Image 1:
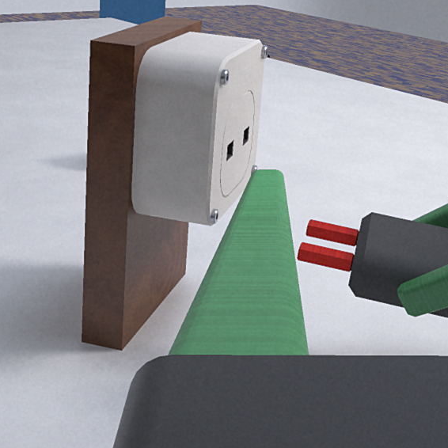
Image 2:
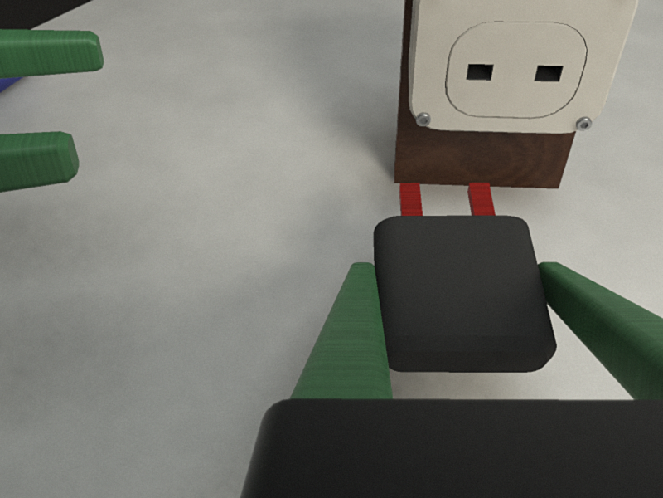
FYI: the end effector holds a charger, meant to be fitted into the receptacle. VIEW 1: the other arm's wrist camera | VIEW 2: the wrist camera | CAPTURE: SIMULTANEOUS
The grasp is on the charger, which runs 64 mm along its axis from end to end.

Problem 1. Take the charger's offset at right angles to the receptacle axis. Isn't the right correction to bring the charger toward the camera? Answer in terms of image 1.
No
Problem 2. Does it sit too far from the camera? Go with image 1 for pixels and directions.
No.
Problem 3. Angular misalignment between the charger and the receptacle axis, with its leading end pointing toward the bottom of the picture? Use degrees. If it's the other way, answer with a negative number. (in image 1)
-3
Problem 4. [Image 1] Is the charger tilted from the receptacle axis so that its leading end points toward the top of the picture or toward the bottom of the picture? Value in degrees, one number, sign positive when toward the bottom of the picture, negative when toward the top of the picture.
-3
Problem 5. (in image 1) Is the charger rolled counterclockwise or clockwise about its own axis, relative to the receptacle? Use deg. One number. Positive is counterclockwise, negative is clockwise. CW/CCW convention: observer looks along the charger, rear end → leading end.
0
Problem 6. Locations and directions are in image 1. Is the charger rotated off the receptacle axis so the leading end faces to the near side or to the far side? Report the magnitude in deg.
5° to the near side
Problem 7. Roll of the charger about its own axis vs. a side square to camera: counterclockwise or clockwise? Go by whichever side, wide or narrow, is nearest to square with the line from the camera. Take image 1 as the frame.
Counterclockwise
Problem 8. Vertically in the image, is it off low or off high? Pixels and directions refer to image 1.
Low
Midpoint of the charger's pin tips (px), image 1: (303, 238)
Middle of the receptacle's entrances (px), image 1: (238, 142)
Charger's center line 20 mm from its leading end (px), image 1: (362, 251)
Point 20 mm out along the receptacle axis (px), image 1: (292, 150)
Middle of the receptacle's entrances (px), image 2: (514, 72)
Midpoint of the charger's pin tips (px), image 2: (443, 186)
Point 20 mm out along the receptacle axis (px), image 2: (521, 107)
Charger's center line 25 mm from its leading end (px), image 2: (451, 246)
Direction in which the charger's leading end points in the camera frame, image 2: [0.02, -0.77, 0.64]
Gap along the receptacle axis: 30.3 mm
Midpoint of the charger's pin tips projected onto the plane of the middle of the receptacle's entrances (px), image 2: (440, 130)
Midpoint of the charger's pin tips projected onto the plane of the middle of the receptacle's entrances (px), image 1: (216, 223)
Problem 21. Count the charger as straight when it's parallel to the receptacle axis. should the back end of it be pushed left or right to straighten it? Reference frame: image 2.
left
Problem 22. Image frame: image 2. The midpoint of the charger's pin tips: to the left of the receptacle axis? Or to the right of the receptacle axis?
Left
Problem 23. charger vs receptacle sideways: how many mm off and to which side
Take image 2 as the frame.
26.6 mm, left
